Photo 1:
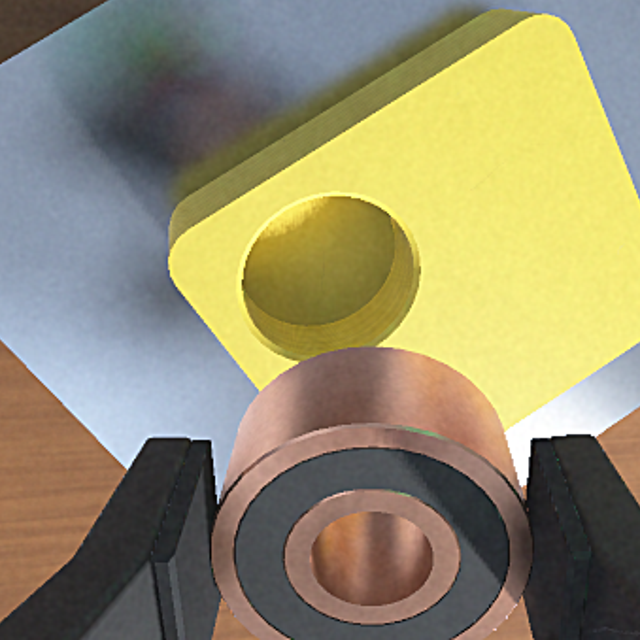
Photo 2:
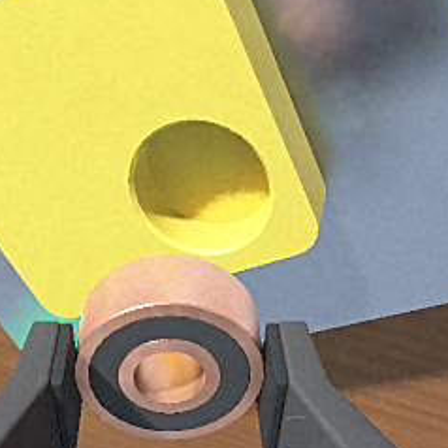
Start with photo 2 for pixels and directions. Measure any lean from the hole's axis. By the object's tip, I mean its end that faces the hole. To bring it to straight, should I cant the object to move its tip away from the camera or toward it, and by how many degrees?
Tip toward the camera, 6°
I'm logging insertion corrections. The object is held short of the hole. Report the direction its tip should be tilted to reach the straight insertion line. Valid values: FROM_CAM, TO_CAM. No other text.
TO_CAM
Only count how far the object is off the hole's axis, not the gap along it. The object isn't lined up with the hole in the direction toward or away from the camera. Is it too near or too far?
Too near
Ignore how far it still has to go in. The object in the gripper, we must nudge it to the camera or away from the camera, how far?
Away from the camera, 2 mm.
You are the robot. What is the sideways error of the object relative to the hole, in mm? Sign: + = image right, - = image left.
+6 mm
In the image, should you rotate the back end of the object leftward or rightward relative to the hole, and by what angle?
Leftward, 14°
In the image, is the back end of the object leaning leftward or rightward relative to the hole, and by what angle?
Rightward, 14°
